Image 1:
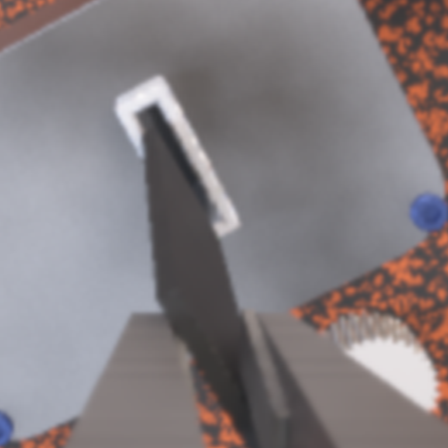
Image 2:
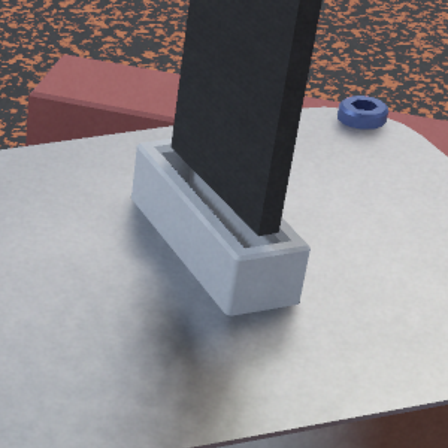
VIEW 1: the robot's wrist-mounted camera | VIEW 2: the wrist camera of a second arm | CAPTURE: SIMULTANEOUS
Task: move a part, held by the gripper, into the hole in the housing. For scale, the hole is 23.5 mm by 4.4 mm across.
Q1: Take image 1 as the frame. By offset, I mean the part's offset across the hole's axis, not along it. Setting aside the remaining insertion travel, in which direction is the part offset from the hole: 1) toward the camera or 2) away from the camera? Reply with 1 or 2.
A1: 2
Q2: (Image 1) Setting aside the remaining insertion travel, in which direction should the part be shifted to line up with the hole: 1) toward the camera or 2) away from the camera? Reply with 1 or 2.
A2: 1
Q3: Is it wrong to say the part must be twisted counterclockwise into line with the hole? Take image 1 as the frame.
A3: Yes
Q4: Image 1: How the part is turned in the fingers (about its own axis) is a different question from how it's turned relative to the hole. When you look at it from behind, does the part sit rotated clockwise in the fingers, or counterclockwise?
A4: counterclockwise
